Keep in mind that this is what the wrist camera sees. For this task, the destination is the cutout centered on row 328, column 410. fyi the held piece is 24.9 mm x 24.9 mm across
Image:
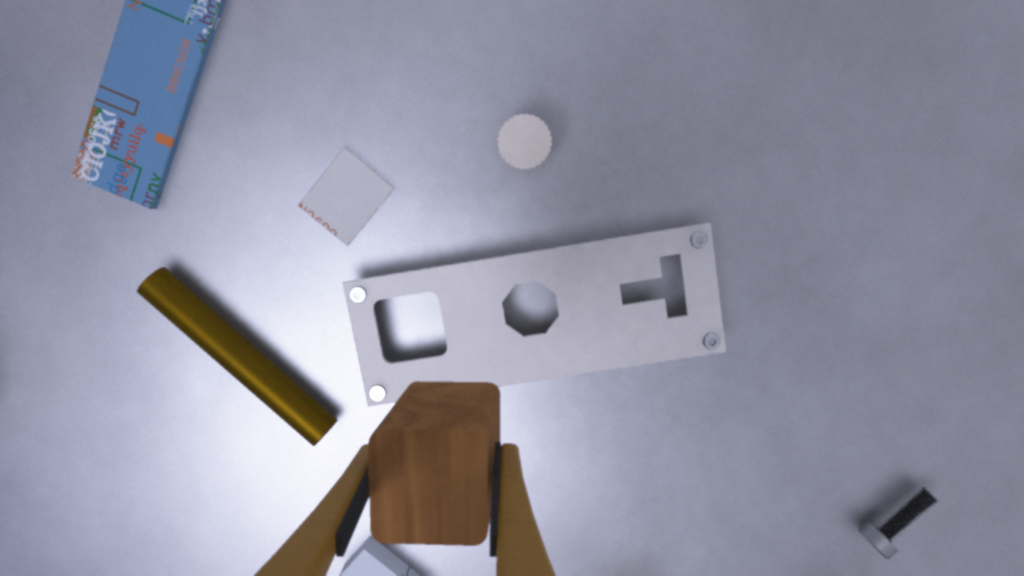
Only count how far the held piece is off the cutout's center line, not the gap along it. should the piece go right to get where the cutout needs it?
no

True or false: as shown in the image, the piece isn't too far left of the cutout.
True

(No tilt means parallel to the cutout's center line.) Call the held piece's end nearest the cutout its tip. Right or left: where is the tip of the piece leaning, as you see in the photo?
right

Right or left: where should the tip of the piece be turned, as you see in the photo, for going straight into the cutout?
left

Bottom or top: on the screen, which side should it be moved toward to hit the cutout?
top

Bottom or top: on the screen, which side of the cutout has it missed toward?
bottom

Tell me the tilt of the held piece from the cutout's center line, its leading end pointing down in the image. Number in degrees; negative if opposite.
+2

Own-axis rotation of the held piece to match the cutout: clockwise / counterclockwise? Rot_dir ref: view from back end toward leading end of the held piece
Counterclockwise
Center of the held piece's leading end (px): (453, 427)
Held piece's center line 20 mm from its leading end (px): (442, 454)
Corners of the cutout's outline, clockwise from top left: (371, 301), (436, 290), (448, 355), (383, 365)
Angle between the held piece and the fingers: 4°
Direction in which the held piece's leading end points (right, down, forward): [0.05, -0.12, 0.99]
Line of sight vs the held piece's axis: 20°
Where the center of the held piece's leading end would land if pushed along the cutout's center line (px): (476, 347)
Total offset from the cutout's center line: 27 mm
